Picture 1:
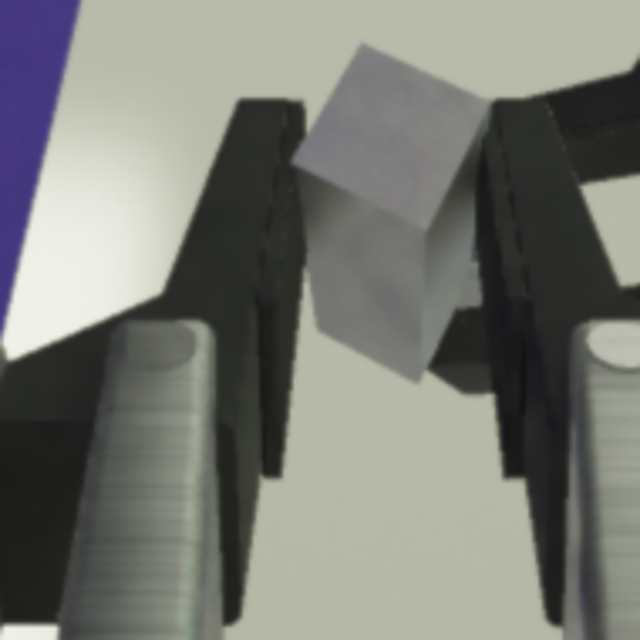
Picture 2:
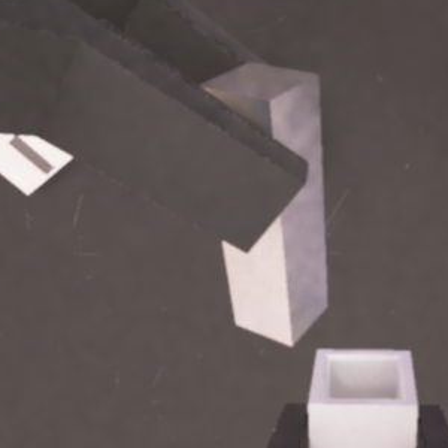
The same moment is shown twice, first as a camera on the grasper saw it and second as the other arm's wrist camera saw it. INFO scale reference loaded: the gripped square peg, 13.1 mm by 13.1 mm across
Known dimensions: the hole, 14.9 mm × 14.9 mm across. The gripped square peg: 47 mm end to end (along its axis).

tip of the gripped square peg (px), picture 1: (392, 305)
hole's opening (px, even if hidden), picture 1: (436, 206)
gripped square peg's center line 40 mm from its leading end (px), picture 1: (392, 164)
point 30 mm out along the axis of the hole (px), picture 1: (374, 107)
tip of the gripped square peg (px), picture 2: (282, 315)
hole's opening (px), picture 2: (363, 375)
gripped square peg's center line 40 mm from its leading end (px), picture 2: (263, 124)
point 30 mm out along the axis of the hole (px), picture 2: (364, 234)
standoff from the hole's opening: 11.9 mm
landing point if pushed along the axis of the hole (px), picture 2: (285, 367)
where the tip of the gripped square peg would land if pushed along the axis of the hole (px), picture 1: (417, 336)
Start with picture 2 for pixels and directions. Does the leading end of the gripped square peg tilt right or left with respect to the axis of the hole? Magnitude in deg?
right, 1°
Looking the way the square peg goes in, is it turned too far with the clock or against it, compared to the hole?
With it
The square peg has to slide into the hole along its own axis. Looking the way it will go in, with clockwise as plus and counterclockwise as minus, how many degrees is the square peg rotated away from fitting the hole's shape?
+27°
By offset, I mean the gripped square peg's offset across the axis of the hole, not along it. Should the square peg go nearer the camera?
Yes
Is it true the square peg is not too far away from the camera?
No
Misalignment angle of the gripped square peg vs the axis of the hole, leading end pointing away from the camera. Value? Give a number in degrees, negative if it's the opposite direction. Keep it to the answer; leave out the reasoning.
15
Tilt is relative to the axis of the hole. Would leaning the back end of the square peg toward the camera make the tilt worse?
Yes
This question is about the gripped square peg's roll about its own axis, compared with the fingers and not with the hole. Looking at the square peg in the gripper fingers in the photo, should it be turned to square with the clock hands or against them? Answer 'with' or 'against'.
against
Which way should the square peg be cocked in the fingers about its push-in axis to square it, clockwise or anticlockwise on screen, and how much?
anticlockwise, 27°
